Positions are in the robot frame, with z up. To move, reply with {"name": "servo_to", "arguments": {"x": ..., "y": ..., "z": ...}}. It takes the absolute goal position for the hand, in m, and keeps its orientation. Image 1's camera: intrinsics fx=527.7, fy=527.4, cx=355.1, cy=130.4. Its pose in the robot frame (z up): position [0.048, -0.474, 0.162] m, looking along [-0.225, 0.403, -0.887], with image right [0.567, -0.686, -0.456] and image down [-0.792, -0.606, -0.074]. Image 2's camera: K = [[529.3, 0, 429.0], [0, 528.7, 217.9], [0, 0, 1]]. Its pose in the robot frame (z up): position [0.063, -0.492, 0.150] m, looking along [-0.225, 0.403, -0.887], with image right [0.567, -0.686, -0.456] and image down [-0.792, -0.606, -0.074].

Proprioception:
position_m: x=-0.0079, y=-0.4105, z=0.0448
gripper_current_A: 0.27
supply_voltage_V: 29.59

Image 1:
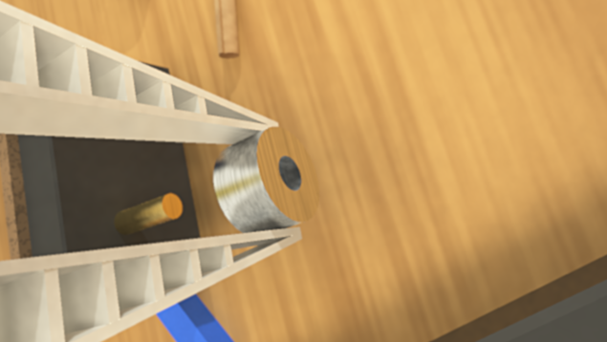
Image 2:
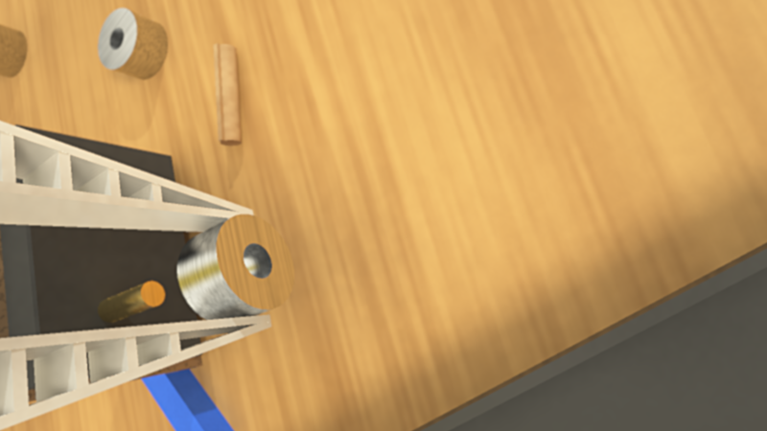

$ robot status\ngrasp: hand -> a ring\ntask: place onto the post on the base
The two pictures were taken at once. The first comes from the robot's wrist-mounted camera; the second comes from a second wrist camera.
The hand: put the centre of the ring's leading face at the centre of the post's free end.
{"name": "servo_to", "arguments": {"x": -0.0295, "y": -0.3919, "z": 0.0438}}

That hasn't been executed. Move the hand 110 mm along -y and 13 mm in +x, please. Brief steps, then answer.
Now at x=-0.0079, y=-0.4105, z=0.0448
Move by x=0.0130, y=-0.1100, z=0.0000
x: -0.0079 + 0.0130 = 0.0051
y: -0.4105 - 0.1100 = -0.5205
z: 0.0448 + 0.0000 = 0.0448
So: {"name": "servo_to", "arguments": {"x": 0.0051, "y": -0.5205, "z": 0.0448}}
